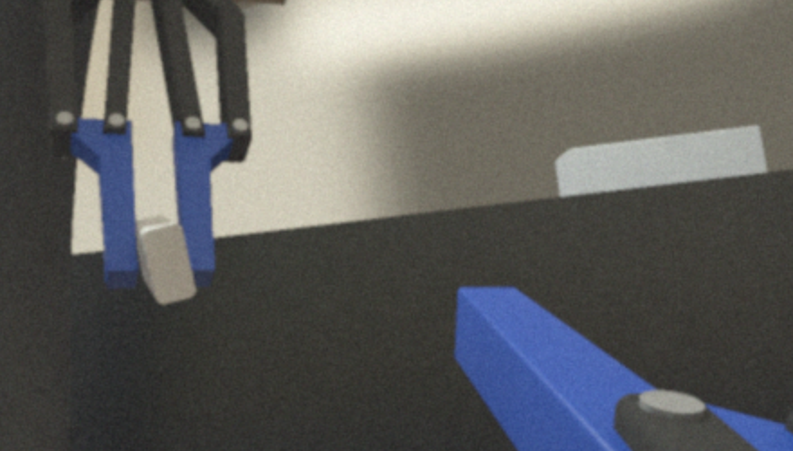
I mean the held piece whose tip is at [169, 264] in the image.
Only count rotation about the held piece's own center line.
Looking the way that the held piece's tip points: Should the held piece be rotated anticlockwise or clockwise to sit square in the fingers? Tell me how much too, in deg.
anticlockwise, 13°
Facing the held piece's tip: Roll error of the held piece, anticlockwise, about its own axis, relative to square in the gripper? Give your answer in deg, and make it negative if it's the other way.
13
